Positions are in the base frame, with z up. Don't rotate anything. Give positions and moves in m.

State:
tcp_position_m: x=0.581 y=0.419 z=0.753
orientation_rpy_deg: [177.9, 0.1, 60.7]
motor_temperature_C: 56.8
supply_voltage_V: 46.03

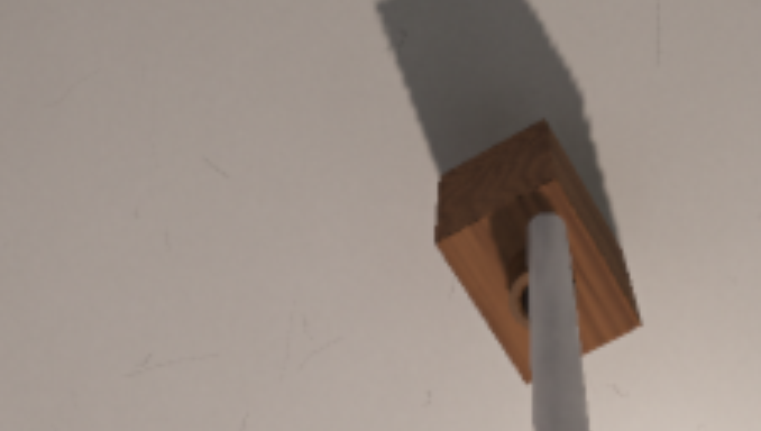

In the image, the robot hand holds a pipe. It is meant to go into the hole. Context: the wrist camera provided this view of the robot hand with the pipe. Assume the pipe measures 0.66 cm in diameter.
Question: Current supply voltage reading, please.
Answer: 46.03 V

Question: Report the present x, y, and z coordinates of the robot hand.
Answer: x=0.581 y=0.419 z=0.753
